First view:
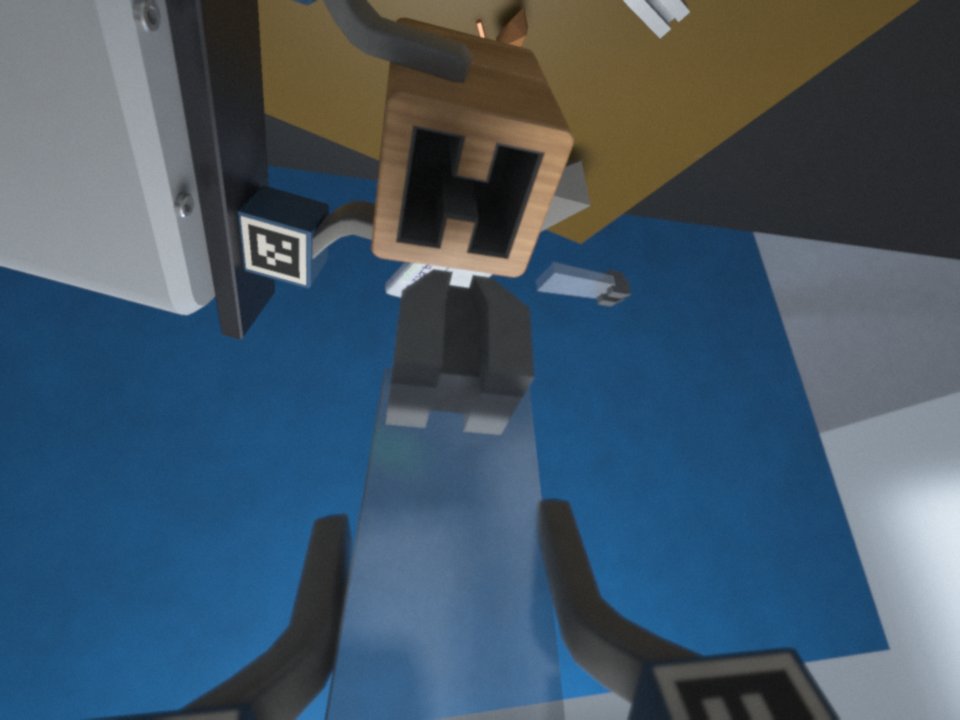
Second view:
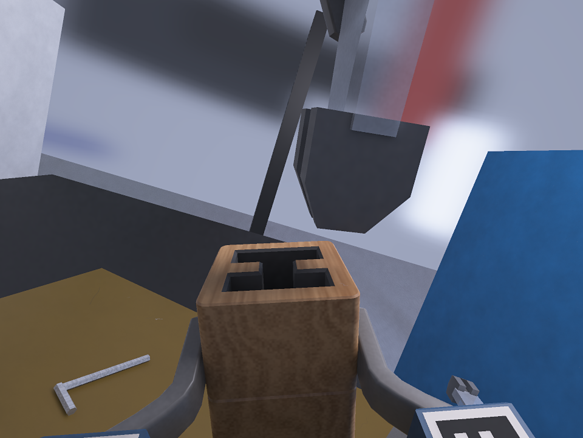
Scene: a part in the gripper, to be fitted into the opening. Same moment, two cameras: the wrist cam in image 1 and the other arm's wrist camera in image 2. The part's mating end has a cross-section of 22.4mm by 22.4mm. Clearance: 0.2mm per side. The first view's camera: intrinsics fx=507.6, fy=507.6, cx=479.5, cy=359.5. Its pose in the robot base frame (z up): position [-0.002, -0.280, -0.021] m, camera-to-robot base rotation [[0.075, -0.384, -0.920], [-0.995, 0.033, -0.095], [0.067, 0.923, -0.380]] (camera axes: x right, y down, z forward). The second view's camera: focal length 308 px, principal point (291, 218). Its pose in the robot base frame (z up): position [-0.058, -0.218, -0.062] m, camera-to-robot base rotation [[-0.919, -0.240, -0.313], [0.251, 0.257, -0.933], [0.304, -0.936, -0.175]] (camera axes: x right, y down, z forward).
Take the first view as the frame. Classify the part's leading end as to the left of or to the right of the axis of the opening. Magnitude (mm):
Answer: left, 4 mm

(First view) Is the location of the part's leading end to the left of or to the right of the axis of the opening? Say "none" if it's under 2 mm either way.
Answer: left

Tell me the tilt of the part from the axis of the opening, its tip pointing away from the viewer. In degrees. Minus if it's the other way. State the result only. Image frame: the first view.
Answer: -9

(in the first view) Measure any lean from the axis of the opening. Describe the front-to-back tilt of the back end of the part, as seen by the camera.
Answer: Leaning away from the camera

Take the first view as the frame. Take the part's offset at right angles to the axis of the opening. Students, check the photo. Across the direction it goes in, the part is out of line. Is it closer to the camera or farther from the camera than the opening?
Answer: Farther

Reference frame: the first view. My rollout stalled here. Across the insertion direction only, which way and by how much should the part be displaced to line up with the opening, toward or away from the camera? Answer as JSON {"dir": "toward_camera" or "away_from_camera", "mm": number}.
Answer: {"dir": "toward_camera", "mm": 14}

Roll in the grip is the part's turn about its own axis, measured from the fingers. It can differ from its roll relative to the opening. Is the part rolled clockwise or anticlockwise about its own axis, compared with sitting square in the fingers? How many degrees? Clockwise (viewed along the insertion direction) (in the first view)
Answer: clockwise, 9 degrees

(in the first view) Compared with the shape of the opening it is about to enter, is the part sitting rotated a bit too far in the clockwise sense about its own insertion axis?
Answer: No

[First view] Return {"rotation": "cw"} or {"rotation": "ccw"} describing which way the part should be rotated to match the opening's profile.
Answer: {"rotation": "cw"}

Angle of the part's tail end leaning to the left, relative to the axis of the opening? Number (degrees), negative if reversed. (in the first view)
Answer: 6

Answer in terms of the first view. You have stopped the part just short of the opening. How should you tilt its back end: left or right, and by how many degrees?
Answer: Right, 6°
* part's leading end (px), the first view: (457, 292)
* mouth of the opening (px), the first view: (466, 199)
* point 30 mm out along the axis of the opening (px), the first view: (479, 301)
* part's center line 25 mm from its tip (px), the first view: (454, 401)
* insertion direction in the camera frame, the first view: [-0.09, -0.74, 0.67]
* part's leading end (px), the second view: (335, 222)
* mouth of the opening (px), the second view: (277, 265)
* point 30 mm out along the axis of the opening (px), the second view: (272, 142)
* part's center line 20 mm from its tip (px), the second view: (352, 140)
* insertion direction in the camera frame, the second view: [0.03, 0.96, 0.27]
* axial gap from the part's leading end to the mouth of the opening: 10 mm
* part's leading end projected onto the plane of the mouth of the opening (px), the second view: (334, 261)
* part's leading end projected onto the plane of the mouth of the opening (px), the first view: (454, 261)
